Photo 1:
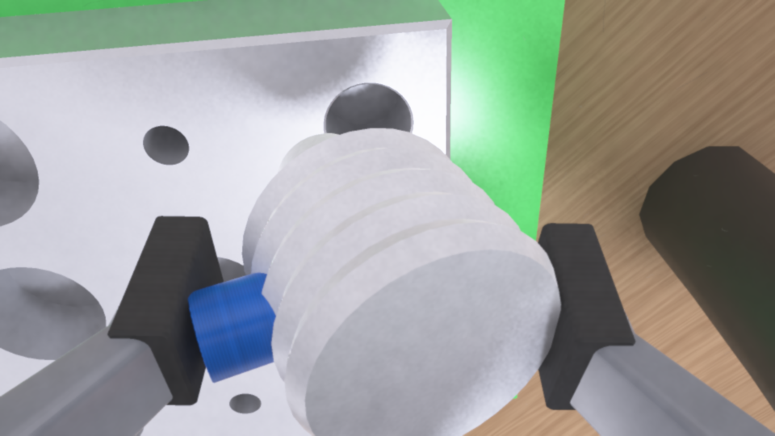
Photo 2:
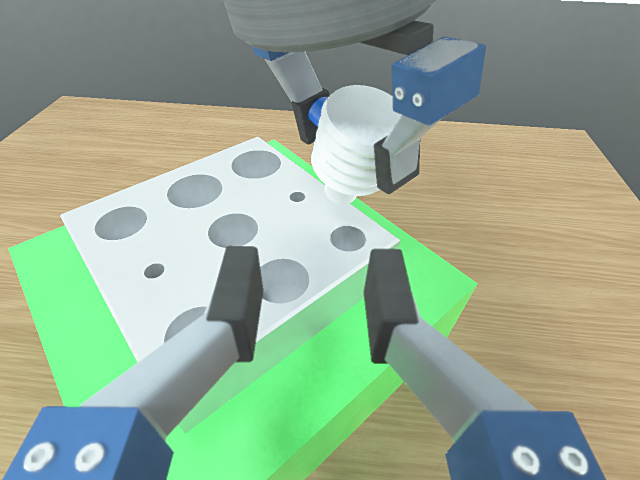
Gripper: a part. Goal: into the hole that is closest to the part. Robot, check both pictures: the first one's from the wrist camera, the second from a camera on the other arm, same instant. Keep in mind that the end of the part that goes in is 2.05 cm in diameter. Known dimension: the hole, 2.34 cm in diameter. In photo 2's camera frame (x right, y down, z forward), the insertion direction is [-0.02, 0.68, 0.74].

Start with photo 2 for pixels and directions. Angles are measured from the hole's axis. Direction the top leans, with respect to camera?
Toward the camera.

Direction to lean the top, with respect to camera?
Away from the camera.

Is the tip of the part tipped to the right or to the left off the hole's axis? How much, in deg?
10.8° left

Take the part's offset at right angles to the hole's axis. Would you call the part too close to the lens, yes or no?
No

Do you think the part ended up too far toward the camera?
No
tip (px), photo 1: [320, 173]
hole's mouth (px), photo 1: [369, 126]
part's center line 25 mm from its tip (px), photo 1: [359, 234]
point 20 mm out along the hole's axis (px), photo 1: [376, 162]
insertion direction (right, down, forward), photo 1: [-0.11, -0.57, 0.82]
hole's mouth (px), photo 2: [348, 237]
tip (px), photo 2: [340, 191]
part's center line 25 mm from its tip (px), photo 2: [350, 164]
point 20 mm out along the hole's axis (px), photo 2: [350, 214]
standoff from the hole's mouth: 28.3 mm
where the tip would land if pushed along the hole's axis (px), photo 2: [338, 224]
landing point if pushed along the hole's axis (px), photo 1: [318, 119]

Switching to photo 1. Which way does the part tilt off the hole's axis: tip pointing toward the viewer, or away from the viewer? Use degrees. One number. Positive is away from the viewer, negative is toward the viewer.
-1.4

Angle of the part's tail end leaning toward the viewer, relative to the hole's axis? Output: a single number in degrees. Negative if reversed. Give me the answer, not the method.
-1.4

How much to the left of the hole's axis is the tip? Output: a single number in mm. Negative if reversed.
13.1
